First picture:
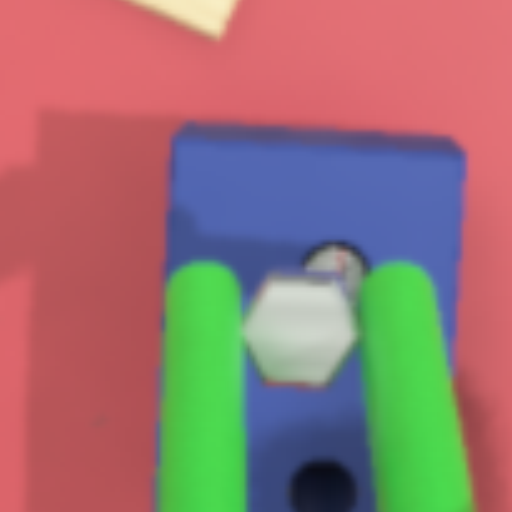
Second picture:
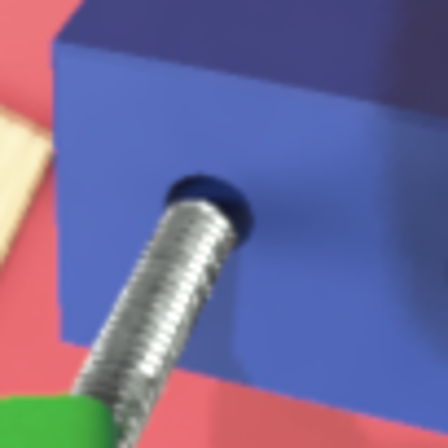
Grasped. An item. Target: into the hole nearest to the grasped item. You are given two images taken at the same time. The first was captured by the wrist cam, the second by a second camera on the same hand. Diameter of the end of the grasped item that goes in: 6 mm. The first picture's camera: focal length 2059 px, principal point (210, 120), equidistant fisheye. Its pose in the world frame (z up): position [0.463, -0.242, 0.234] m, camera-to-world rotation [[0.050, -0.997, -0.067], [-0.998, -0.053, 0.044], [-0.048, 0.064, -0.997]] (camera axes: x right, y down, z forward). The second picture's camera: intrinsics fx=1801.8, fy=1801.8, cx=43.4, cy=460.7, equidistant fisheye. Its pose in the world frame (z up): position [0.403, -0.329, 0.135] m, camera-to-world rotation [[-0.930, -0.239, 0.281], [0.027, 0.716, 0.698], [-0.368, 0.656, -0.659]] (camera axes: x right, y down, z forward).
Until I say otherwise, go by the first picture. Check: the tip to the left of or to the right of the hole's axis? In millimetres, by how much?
0.0 mm

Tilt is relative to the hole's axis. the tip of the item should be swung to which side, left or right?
left

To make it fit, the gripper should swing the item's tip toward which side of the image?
Left
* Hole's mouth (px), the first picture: (335, 276)
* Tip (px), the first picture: (335, 277)
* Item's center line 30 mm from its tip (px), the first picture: (307, 319)
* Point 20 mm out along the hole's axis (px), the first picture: (338, 306)
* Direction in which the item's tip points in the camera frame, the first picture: [0.14, -0.05, 0.99]
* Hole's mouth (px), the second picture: (209, 213)
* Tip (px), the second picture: (199, 228)
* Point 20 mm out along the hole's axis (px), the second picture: (122, 373)
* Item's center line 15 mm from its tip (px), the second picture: (132, 361)
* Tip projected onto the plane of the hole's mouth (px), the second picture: (207, 213)
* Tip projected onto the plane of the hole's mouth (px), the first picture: (335, 274)

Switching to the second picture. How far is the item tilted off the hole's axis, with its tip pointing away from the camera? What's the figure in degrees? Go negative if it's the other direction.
-5
